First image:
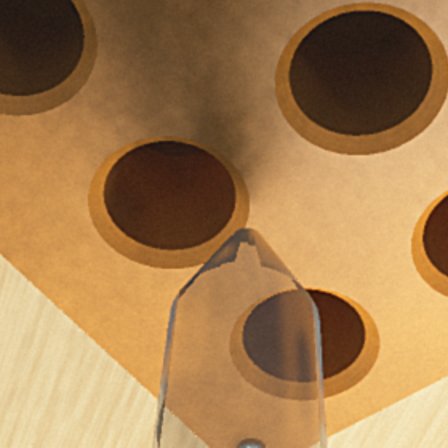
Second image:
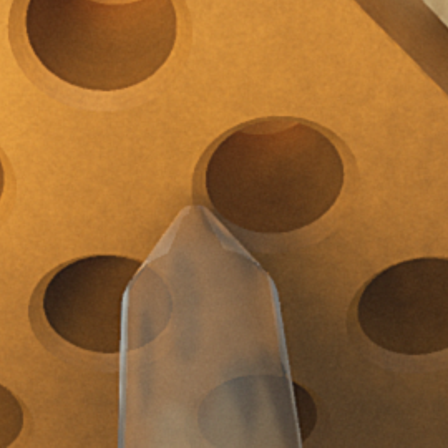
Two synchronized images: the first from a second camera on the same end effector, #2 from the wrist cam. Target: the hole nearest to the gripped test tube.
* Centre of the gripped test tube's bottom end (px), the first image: [246, 241]
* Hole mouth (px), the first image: [168, 205]
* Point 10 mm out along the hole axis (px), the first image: [163, 250]
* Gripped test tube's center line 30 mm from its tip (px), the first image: [240, 413]
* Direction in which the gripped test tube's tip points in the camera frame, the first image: [0.06, -0.46, 0.89]
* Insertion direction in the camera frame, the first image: [0.03, -0.47, 0.88]
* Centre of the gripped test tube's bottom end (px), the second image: [194, 218]
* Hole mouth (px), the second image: [275, 187]
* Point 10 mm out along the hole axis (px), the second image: [282, 235]
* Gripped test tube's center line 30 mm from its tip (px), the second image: [206, 404]
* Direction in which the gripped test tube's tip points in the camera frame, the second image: [-0.04, -0.49, 0.87]
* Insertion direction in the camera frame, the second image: [-0.02, -0.48, 0.88]
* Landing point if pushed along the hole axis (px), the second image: [194, 188]
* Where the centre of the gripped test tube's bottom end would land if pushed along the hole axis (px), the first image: [246, 212]
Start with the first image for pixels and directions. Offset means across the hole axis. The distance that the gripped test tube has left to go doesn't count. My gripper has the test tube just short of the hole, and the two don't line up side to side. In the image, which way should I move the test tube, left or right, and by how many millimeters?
Left, 10.8 mm
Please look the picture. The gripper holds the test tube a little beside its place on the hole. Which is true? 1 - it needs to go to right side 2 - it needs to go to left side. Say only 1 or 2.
2
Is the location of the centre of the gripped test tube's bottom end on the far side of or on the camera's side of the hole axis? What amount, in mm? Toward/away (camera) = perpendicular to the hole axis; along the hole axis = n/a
Far side, 0.5 mm
